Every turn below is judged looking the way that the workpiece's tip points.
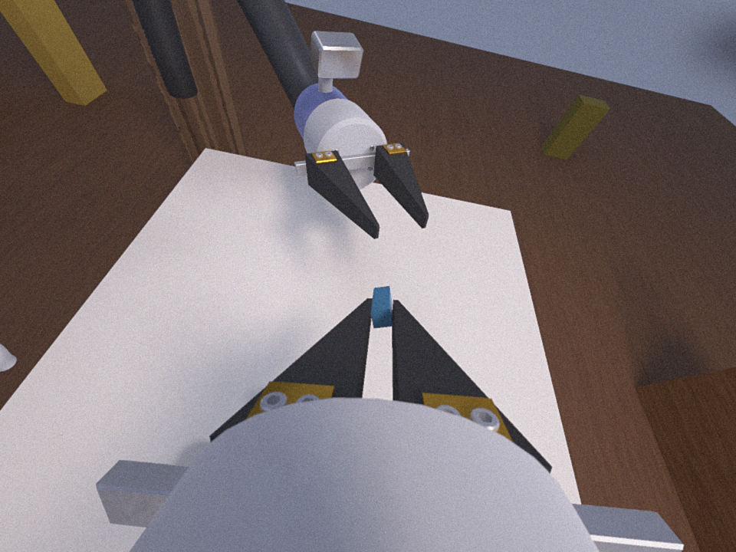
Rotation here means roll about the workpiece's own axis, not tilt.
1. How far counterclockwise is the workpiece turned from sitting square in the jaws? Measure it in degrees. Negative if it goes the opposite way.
11
